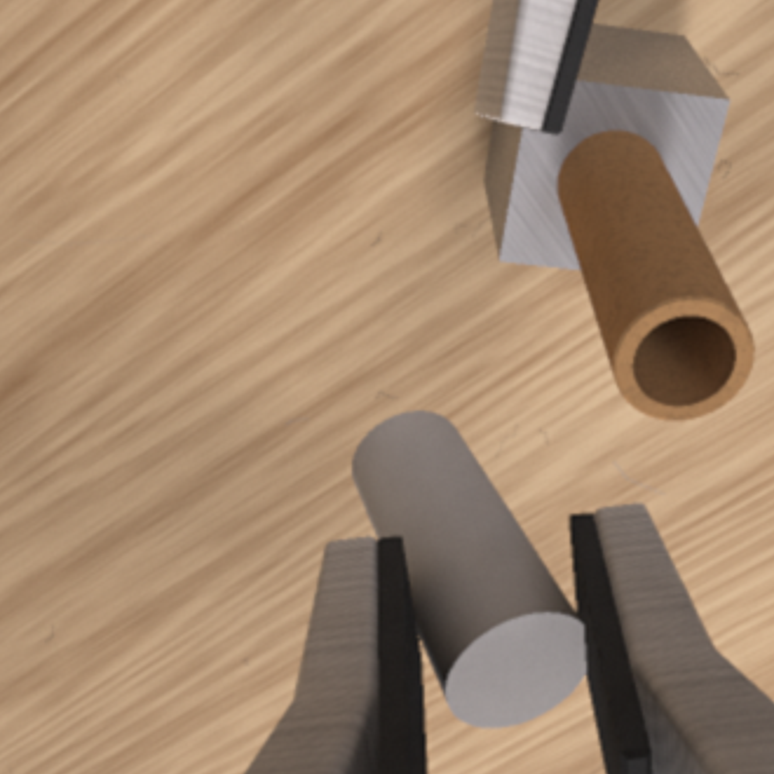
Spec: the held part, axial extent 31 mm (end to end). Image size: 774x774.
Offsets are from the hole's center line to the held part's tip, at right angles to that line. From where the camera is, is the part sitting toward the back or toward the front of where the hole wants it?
front
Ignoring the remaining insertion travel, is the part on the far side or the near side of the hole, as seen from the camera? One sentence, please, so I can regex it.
It is on the near side.
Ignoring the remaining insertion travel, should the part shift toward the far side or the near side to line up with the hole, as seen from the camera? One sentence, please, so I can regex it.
It should shift toward the far side.
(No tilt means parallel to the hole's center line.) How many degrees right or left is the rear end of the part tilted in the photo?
15° right.
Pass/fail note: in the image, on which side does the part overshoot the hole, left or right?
Left
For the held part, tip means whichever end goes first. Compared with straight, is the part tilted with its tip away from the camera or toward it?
It's tilted with its tip toward the camera.
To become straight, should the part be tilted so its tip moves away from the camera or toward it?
It should be tilted so its tip moves away from the camera.
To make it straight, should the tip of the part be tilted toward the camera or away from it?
The tip should be tilted 9° away from the camera.
